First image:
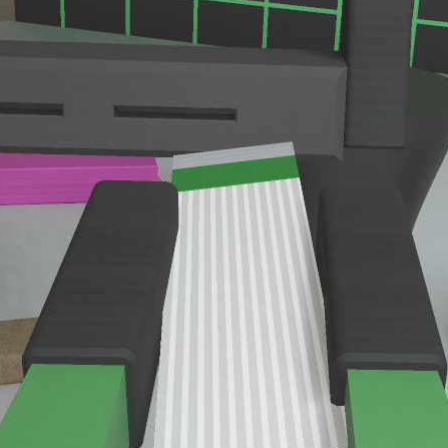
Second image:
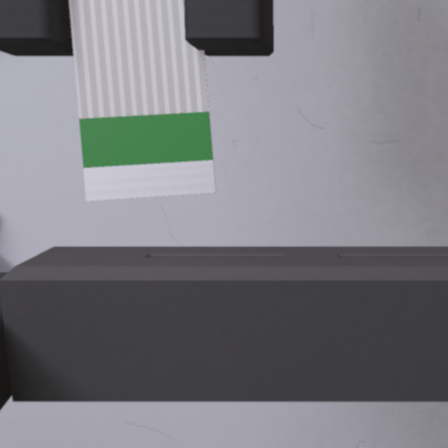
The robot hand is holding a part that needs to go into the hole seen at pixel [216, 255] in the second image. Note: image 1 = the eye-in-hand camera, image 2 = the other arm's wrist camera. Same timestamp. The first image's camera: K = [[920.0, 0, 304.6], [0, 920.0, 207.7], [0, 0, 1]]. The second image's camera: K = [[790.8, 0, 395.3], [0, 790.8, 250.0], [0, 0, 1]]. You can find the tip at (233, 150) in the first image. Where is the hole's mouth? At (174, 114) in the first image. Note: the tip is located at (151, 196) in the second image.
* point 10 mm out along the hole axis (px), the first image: (165, 131)
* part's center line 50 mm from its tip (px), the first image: (250, 413)
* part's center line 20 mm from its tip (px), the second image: (138, 33)
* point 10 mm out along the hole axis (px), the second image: (211, 172)
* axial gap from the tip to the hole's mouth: 6.6 mm
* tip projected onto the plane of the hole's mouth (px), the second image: (155, 249)
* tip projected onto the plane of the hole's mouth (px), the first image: (235, 138)
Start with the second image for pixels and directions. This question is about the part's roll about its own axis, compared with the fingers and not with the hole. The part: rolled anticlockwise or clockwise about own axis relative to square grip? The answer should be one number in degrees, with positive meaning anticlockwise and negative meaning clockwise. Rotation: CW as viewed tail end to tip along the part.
7
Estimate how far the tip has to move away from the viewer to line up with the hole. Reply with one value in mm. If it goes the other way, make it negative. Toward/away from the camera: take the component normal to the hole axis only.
-5.1
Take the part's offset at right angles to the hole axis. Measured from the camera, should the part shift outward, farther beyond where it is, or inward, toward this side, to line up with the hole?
Inward
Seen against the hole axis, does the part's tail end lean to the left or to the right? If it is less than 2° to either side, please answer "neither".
neither
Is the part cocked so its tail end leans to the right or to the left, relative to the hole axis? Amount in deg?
left, 1°
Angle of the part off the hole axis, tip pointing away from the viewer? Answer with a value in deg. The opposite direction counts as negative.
-11
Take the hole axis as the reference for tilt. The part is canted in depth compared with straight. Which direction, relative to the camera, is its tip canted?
Toward the camera
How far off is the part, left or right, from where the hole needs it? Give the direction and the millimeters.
7.1 mm left
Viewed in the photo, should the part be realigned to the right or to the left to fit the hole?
Right
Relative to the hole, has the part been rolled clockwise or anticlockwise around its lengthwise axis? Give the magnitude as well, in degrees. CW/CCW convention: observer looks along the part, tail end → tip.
anticlockwise, 8°
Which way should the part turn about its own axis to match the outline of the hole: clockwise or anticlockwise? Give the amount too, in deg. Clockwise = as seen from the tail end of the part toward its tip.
clockwise, 8°
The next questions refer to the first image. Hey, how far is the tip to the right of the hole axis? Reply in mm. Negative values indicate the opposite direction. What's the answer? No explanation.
8.1
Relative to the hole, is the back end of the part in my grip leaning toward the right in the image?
Yes
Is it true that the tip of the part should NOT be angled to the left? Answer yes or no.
yes
